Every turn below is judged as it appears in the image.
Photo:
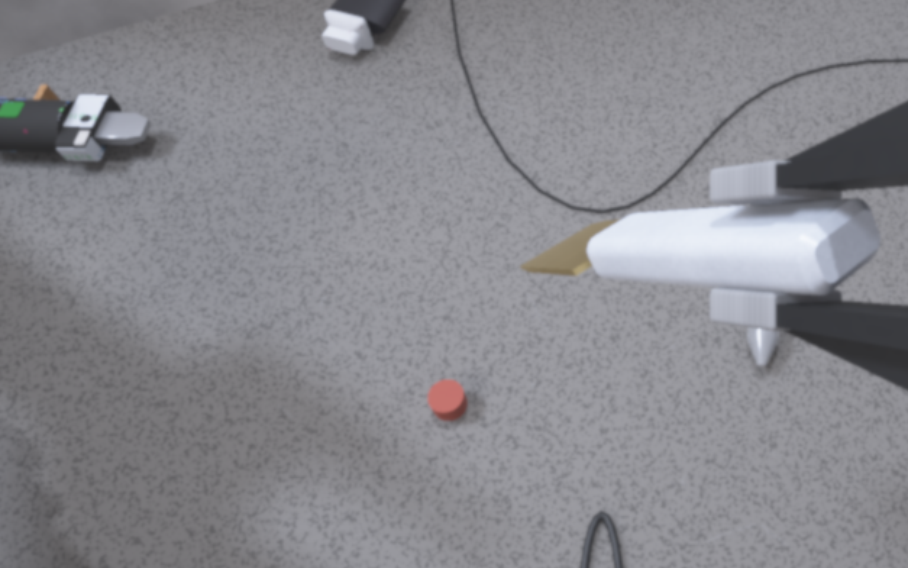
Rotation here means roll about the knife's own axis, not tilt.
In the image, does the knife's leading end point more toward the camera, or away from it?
Away
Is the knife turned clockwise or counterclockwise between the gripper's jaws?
Counterclockwise
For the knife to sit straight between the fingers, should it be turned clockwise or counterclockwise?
Clockwise
